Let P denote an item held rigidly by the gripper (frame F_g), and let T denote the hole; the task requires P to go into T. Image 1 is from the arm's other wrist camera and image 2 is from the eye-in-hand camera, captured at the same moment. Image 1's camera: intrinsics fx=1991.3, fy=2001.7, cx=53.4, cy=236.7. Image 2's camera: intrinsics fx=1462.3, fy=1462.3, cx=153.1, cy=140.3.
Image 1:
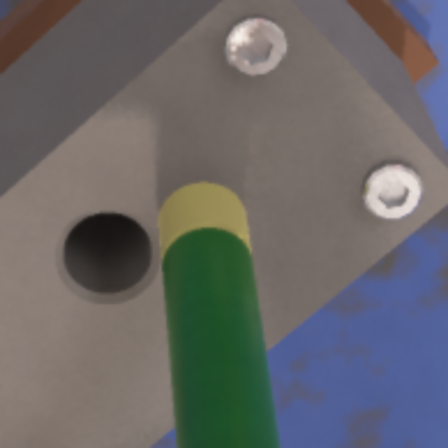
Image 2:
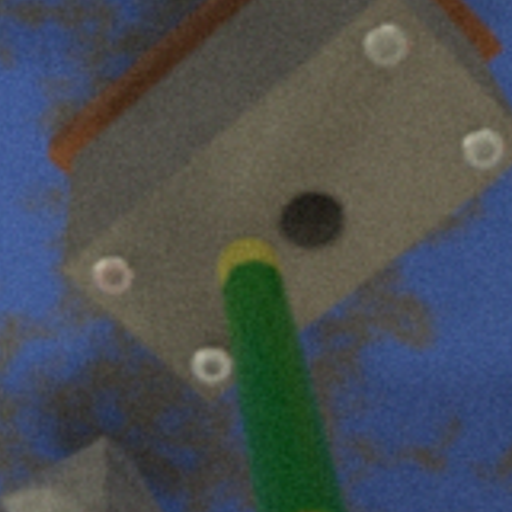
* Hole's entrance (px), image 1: (107, 256)
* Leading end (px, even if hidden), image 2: (248, 265)
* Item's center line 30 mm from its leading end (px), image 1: (221, 391)
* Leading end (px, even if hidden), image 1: (201, 215)

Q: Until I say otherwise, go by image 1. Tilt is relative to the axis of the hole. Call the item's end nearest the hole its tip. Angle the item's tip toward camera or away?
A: away

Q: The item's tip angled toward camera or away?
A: toward

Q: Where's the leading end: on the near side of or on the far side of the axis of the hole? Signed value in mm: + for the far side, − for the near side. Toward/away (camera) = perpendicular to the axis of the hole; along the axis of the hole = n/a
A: -4

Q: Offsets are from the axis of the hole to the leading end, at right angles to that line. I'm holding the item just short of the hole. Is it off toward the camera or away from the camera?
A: It's off toward the camera.
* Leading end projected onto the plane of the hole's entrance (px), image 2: (247, 257)
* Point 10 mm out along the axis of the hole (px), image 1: (111, 298)
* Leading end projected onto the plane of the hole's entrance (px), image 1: (200, 207)
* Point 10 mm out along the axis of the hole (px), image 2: (320, 256)
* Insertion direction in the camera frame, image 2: [-0.01, -0.41, 0.91]
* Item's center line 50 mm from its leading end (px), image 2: (282, 424)
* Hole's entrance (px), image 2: (313, 223)

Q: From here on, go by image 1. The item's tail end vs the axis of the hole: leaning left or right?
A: Left

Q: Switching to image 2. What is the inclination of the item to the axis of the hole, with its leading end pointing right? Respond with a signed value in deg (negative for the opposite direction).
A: -2
